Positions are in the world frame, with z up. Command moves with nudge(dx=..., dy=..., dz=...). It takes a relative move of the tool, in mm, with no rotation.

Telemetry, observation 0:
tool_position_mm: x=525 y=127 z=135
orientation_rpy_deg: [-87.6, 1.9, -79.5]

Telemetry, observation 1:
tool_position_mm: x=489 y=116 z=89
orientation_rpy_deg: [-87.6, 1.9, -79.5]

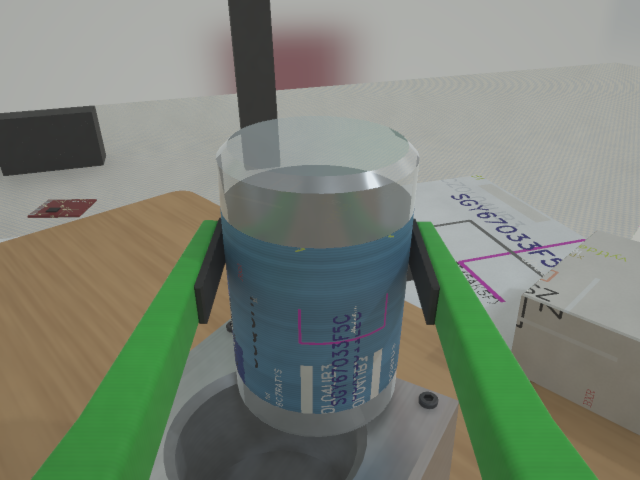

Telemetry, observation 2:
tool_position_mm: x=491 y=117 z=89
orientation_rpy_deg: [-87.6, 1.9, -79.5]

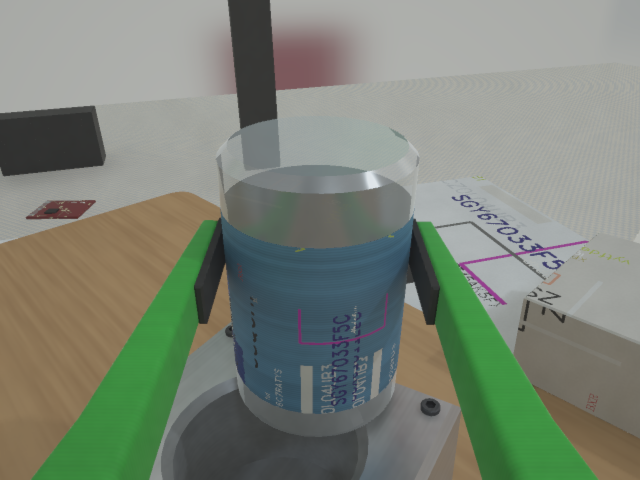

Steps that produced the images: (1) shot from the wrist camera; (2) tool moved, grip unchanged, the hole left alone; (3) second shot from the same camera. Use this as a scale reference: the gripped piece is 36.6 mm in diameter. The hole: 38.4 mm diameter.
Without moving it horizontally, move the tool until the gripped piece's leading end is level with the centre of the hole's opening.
nudge(dx=0, dy=0, dz=-1)

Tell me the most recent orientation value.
[-87.6, 1.9, -79.5]

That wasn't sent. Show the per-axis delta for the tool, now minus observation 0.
x=-34 y=-10 z=-46
